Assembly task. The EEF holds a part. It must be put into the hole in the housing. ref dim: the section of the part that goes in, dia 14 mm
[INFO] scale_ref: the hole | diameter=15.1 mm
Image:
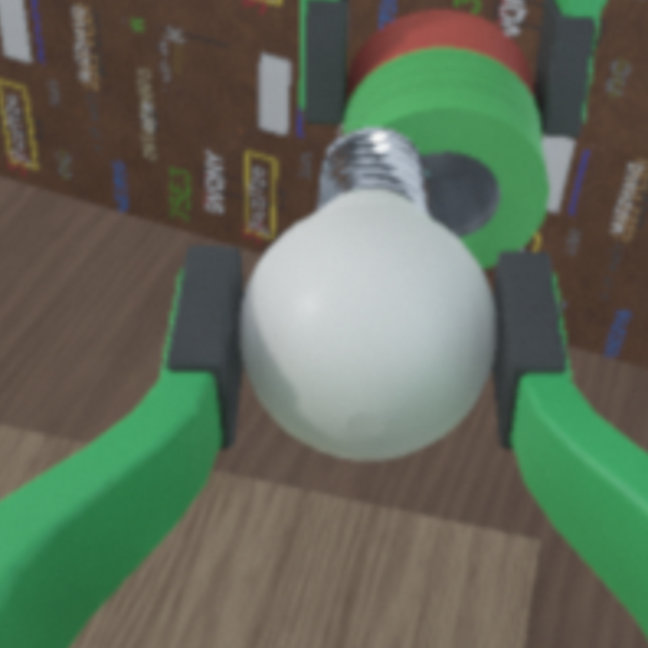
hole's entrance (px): (445, 197)
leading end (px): (374, 170)
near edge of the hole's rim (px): (445, 151)
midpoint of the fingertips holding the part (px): (369, 292)
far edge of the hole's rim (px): (445, 239)
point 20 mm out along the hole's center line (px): (450, 295)
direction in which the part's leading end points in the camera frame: [-0.04, -0.67, 0.74]
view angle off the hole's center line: 37.3°
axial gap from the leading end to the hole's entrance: 2.8 mm
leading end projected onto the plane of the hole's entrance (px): (375, 157)
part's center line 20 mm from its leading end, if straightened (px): (372, 270)
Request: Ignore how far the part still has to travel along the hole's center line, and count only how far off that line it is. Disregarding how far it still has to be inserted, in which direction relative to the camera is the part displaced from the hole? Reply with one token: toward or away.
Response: toward
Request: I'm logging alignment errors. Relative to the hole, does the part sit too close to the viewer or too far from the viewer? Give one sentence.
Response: It sits too close to the viewer.
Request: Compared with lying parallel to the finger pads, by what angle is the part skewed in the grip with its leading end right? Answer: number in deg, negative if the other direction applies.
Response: 0.8
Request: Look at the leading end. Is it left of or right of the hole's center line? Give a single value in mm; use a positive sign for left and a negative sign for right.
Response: 9.3
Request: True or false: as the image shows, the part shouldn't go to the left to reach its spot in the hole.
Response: True
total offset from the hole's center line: 11.5 mm
